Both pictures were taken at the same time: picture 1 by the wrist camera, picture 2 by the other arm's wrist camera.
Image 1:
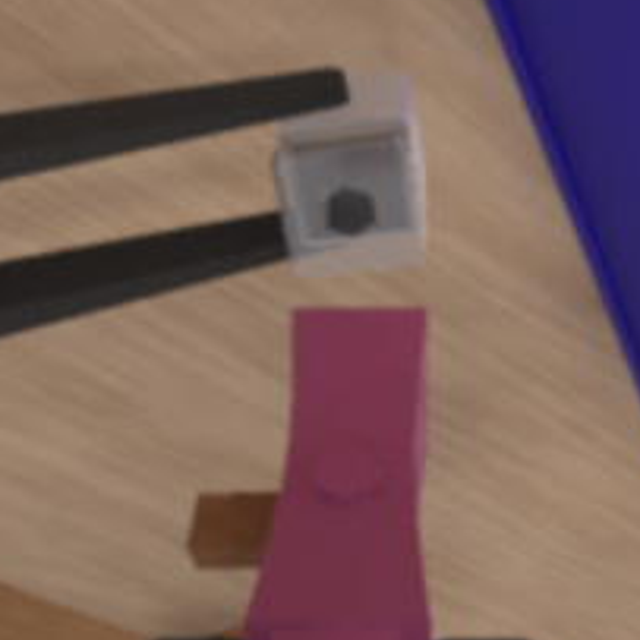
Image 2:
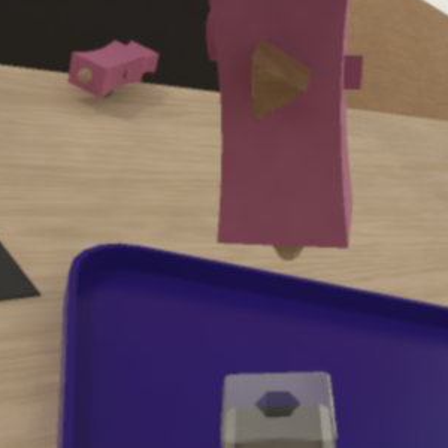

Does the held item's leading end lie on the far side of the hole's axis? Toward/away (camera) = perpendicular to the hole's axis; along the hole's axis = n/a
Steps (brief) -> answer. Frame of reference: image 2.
Image 2: tip at [288, 256], hole at [277, 403]
Image 1: tip at [363, 348], hole at [349, 212]
Let g be the gap along the axis, d the offset away from image 2's camera, and s the offset to the right in image 2
s ≈ 2.3 mm
In image 2 it looks 22.3 mm out along the axis: 0.76 g + 0.64 d - 0.01 s = 22.3
In image 1 it looks 3.3 mm across the axis (right is positive): 0.97 d + 0.25 s = 3.3
Solving: g = 27.0 mm, d = 2.8 mm
Answer: yes
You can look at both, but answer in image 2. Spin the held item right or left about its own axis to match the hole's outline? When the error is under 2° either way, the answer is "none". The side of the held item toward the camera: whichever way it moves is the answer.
right
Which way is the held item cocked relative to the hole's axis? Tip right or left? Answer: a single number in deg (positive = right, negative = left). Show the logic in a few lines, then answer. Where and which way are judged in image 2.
Tip at [288, 256]
30 mm back along its center line: [284, 44]
If it were straight, that would be at [285, 45]
The difference has a component of 0.1 px left
At about 7.92 px/mm, that's 0.1 / 7.92 = 0.0 mm
Its rear end leans asin(0.0 / 30) = 0° that way
Answer: 0
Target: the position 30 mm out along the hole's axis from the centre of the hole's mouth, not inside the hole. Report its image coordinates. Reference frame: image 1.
[333, 351]
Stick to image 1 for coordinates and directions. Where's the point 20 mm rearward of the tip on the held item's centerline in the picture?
[355, 471]
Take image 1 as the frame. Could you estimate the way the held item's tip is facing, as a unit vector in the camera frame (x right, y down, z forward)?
[-0.01, -0.37, 0.93]
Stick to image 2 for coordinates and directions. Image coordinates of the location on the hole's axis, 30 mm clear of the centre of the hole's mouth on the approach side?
[272, 246]
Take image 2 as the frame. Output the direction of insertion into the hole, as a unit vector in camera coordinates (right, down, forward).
[0.02, 0.78, 0.63]
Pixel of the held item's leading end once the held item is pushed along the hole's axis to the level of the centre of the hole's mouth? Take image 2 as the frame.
[290, 393]
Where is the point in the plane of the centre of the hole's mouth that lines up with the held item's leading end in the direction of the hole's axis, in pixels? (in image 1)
[373, 224]
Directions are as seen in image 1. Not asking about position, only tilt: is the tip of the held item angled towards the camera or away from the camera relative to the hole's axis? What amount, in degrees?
0°
